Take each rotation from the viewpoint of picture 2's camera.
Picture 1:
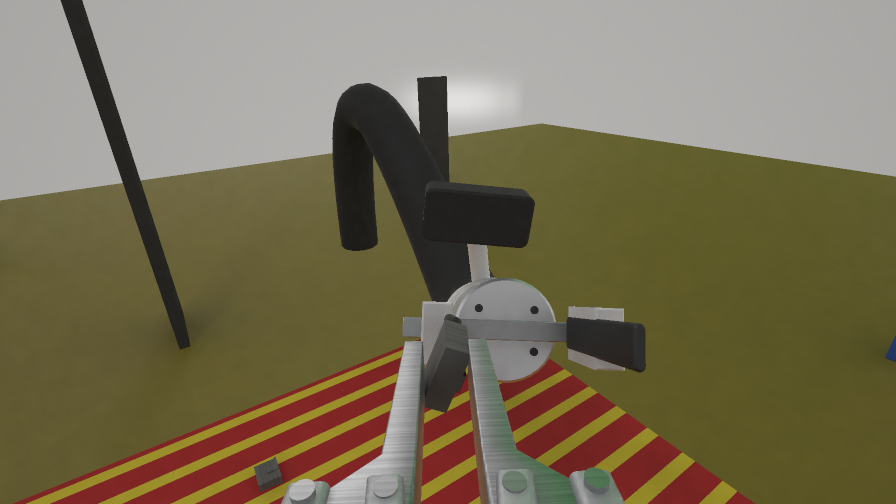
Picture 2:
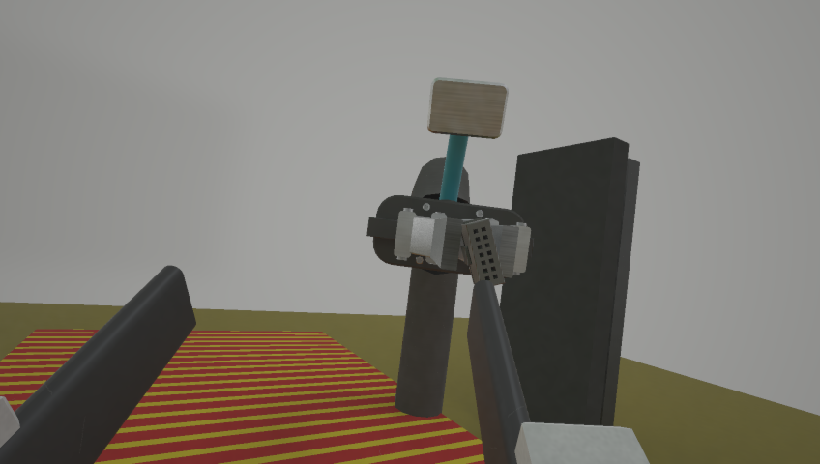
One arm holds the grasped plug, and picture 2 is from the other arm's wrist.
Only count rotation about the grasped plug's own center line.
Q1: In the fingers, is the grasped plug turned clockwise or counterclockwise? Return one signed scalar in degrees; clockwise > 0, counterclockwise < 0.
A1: -21
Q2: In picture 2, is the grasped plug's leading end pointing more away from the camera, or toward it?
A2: Toward
